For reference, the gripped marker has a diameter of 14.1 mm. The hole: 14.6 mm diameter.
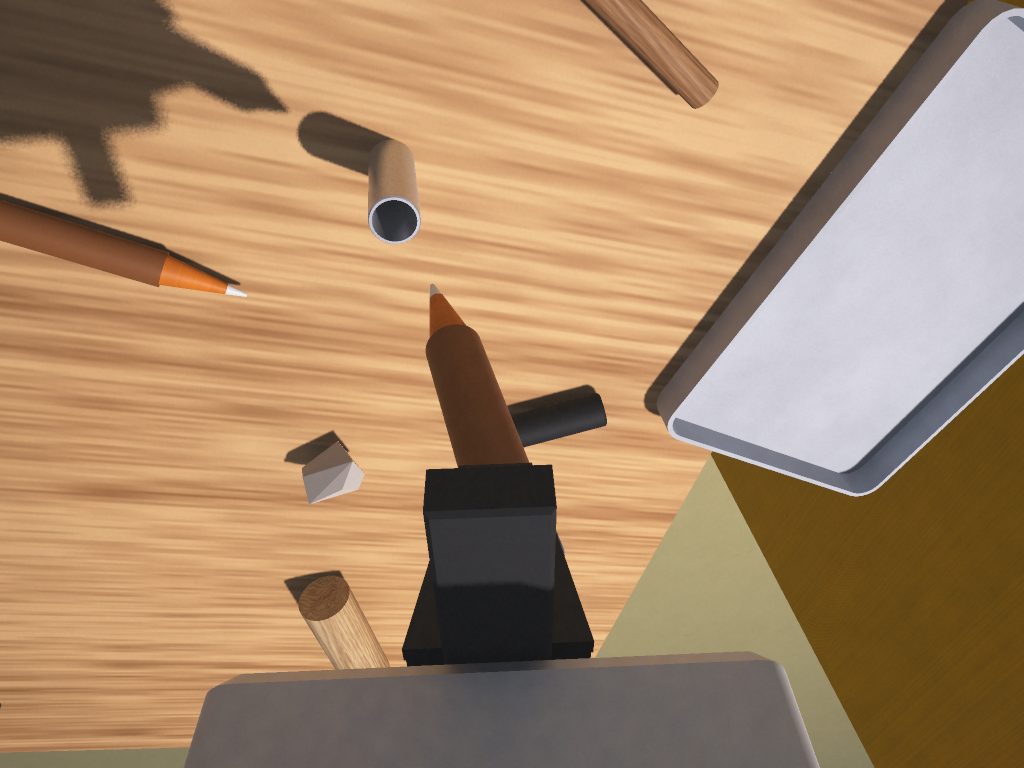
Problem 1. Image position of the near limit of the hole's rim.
[392, 200]
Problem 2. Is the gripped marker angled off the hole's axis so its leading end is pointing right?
no
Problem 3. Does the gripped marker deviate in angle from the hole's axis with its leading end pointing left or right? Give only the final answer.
left
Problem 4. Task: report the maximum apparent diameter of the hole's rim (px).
46
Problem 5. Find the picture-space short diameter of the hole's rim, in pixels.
41
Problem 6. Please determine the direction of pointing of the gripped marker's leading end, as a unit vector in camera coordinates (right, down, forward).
[-0.26, -0.59, 0.76]
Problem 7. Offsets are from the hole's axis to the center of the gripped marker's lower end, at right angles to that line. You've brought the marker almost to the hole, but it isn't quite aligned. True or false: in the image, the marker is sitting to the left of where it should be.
False
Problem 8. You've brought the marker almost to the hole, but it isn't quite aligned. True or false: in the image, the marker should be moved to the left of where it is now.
True
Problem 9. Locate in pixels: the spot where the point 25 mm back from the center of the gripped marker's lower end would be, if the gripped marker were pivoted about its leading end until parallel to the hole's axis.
[438, 336]
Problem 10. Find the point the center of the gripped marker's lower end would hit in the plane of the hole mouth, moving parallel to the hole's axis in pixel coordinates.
[424, 220]
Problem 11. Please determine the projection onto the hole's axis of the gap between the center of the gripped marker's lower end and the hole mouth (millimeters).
42
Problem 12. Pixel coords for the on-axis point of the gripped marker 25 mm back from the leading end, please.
[448, 334]
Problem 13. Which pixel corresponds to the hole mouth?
[394, 221]
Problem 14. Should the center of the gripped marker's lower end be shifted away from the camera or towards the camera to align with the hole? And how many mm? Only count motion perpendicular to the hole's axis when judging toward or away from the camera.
0 mm
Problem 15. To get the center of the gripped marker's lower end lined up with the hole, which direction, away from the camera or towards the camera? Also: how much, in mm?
0 mm
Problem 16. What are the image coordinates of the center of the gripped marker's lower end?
[432, 285]
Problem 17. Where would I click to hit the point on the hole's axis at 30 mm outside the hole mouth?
[396, 266]
